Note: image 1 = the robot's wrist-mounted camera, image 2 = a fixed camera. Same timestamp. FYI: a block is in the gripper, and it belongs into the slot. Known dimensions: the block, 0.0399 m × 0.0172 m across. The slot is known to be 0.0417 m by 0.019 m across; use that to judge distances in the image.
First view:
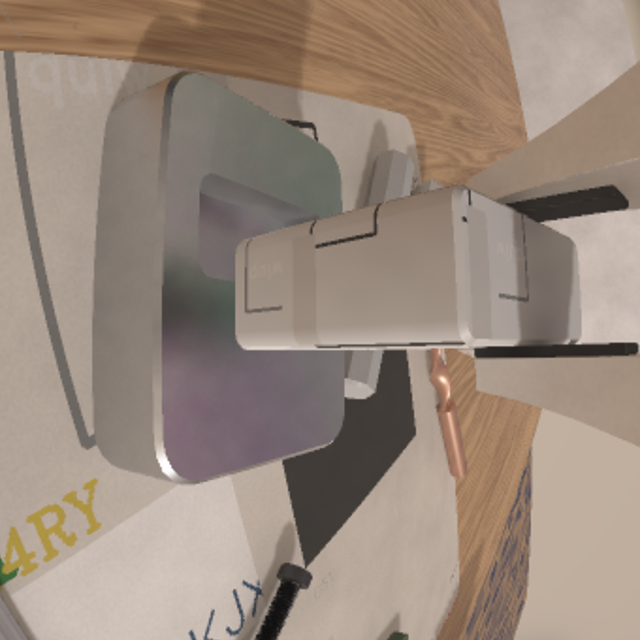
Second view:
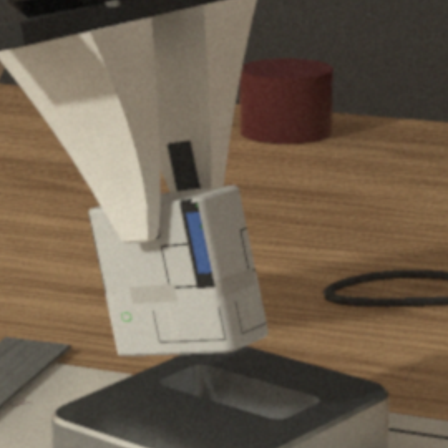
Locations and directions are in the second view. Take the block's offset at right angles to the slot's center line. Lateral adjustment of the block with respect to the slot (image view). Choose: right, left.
Right
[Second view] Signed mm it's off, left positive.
11.7 mm
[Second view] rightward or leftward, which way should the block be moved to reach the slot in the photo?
rightward
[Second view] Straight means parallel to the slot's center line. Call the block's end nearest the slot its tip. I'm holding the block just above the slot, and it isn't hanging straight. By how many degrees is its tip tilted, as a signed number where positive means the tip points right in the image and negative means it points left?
12°
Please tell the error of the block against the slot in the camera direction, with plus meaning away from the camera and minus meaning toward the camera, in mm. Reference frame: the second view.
-7.8 mm
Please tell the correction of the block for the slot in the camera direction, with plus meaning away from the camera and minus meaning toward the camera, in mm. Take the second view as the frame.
+7.8 mm
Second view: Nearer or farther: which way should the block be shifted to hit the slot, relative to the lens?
Farther
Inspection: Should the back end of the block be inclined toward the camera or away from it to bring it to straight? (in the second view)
The back end should be inclined 10° toward the camera.
